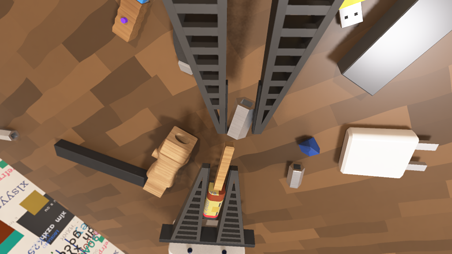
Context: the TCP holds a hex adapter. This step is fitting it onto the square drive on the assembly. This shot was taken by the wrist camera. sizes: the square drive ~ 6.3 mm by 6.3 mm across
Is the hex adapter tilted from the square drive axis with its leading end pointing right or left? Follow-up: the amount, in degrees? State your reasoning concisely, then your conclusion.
Leading end at [235, 132]
20 mm back along its center line: [245, 107]
If it were straight, that would be at [242, 108]
The difference has a component of 2.1 px right
At about 1.67 px/mm, that's 2.1 / 1.67 = 1.3 mm
Its back end leans asin(1.3 / 20) = 4° that way, so its leading end points left
Answer: Left, 4°

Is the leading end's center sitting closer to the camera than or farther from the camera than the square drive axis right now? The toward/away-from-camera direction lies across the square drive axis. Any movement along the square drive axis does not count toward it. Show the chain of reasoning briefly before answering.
Leading end at [235, 132], square drive at [230, 144]
Gap along the axis ≈ 7.3 mm
Pushed straight on, it lands at [232, 140]
Its miss has a component of 4.1 px farther from the camera
Scale that way ≈ 1.02 px/mm
Offset = 4.1 / 1.02 = 4.0 mm
Answer: Farther

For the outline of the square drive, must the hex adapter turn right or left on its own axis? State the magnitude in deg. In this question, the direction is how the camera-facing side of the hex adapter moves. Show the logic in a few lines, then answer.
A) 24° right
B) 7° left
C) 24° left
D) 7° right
Across its leading end, its midline runs from [226, 128] to [244, 137]
Matched to the square drive, that would run from [225, 130] to [245, 134]
So it's rolled about 24° left
Answer: A
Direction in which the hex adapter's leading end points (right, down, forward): [-0.27, 0.76, 0.59]
